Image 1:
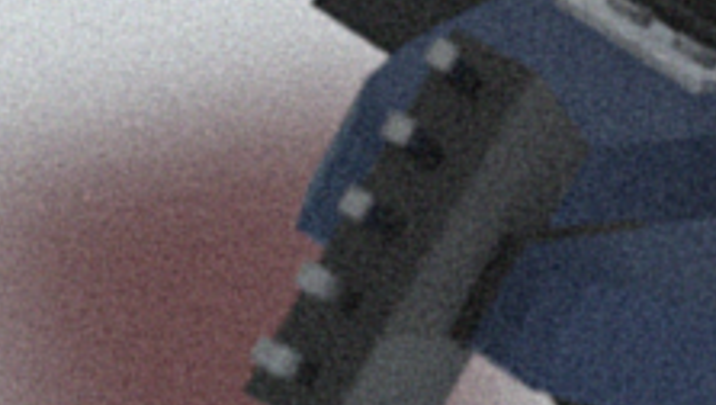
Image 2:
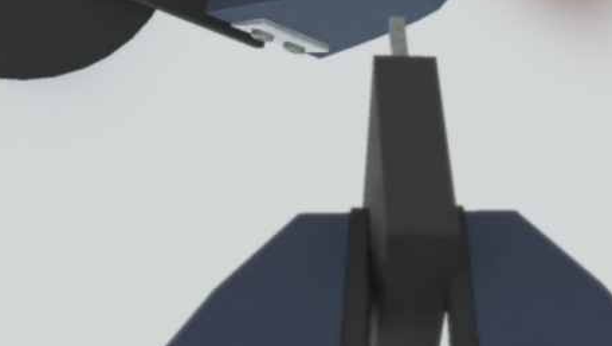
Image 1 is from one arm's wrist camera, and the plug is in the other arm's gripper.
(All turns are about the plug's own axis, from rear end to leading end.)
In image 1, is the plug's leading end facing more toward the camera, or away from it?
toward
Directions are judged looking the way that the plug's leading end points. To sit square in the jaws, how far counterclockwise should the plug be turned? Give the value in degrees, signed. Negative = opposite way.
5
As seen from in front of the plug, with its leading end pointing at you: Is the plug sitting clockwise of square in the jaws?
no
